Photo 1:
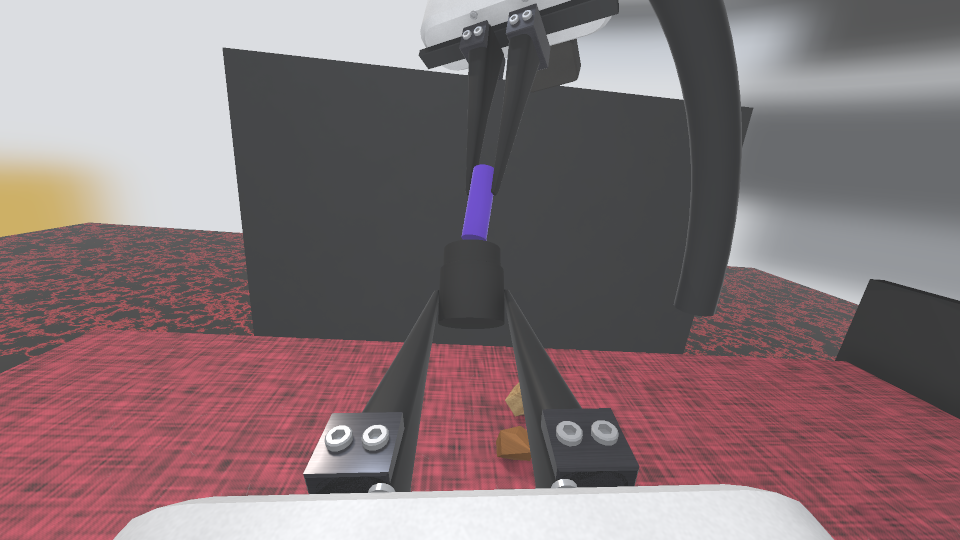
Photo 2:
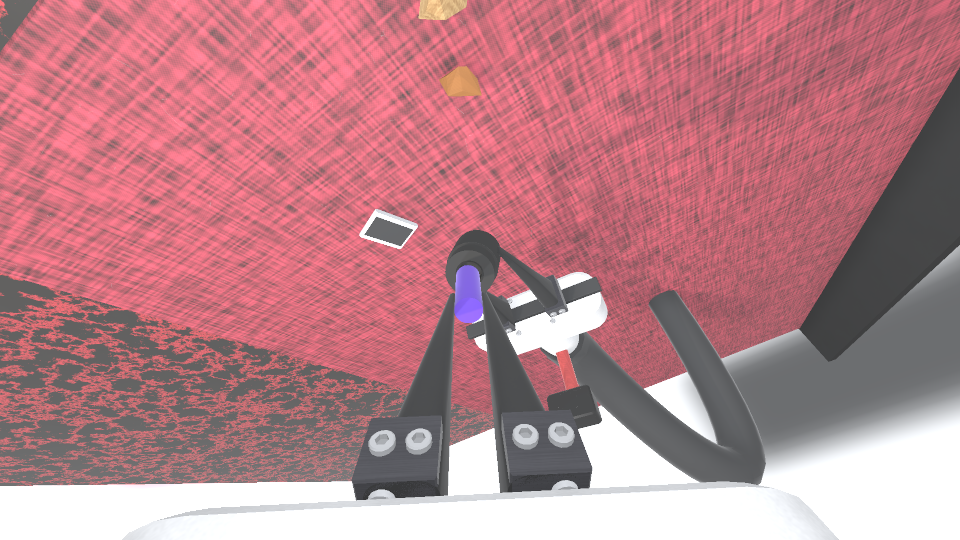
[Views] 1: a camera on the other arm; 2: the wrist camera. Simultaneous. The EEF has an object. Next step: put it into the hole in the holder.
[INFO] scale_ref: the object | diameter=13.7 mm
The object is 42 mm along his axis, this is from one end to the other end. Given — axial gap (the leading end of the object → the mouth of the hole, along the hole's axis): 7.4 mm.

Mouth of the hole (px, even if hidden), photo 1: (472, 250)
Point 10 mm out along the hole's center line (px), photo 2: (467, 280)
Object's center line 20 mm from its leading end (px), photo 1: (479, 205)
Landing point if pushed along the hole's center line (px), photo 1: (473, 251)
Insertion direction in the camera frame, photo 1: [0.00, 0.95, -0.32]
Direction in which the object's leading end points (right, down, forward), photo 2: [-0.04, -0.37, 0.93]
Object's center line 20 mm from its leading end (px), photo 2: (468, 290)
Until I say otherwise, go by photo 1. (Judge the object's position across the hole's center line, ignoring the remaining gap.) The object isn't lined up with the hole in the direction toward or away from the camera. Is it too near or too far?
Too far
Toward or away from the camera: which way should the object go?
Toward the camera
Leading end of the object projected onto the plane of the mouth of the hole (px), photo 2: (469, 271)
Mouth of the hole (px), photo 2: (469, 273)
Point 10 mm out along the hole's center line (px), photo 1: (472, 233)
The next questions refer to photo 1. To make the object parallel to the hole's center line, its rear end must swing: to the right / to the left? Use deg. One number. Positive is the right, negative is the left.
-8
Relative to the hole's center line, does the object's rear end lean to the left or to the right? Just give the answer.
Right
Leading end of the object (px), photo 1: (473, 239)
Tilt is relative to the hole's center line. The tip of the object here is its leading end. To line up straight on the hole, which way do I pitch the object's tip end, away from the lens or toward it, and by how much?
Toward the lens, 4°
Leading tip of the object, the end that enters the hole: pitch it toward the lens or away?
Toward the lens
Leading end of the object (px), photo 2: (467, 276)
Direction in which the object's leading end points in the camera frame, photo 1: [-0.15, 0.96, -0.25]
